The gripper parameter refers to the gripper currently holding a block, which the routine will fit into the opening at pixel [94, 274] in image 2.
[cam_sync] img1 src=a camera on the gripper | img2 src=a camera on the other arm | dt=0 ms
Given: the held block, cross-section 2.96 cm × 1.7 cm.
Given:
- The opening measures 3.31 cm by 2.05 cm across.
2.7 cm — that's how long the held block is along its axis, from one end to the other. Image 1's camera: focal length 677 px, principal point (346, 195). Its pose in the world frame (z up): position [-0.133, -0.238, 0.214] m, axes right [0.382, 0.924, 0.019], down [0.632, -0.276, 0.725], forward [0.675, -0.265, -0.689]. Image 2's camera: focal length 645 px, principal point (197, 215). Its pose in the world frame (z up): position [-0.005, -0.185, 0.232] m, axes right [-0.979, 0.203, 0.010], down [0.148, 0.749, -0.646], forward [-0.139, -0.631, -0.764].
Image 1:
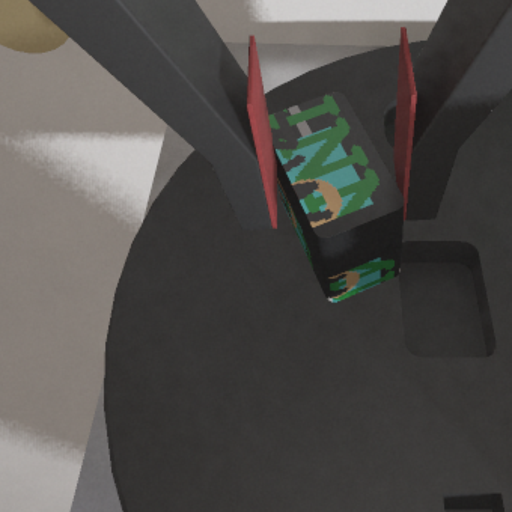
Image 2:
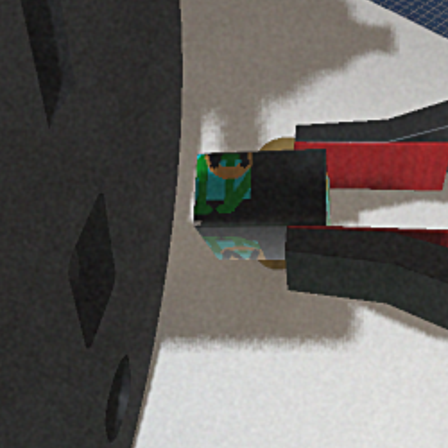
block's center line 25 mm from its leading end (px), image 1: (331, 166)
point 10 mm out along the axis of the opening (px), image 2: (140, 283)
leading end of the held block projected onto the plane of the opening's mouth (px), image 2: (131, 195)
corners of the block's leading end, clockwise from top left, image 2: (197, 150), (222, 197), (219, 261), (192, 224)
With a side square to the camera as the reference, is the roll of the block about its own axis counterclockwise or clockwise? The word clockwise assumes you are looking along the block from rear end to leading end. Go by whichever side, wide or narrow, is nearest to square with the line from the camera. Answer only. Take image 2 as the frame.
clockwise
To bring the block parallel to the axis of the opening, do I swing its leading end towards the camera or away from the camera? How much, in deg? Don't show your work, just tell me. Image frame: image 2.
towards, 6°
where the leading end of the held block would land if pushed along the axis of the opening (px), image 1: (336, 284)
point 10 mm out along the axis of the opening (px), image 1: (450, 269)
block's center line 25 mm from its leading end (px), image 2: (318, 207)
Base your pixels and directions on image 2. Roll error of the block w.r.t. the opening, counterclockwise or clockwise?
counterclockwise
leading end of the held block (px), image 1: (338, 232)
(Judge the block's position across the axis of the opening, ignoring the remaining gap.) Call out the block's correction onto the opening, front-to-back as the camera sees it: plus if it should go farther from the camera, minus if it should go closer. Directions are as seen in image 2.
-17.5 mm
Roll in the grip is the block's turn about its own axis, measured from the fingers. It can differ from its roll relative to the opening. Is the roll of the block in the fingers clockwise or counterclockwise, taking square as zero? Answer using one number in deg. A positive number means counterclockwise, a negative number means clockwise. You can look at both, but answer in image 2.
+20
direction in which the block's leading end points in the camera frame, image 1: [0.04, 0.53, 0.84]
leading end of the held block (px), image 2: (209, 209)
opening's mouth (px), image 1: (443, 295)
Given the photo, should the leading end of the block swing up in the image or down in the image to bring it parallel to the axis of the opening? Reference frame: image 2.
up
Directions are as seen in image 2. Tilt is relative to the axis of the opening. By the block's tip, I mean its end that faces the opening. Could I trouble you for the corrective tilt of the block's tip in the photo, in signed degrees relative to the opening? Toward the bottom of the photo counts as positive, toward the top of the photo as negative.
-11°
